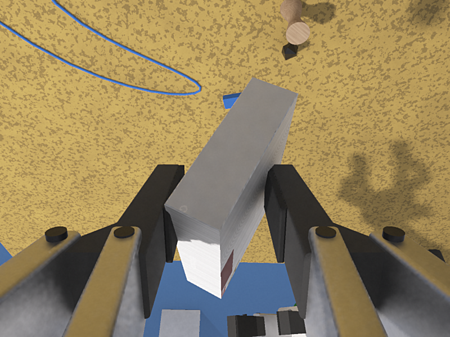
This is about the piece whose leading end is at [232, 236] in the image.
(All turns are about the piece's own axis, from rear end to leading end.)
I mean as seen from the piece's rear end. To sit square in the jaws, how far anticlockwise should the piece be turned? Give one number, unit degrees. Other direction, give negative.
28

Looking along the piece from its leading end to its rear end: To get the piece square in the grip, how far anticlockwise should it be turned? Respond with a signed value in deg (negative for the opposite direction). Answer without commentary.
-28

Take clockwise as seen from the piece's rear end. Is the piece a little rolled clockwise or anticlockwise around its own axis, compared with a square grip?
Clockwise

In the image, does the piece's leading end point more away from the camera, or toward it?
Away

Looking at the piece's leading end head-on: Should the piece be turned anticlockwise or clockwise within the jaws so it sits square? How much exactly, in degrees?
28° clockwise
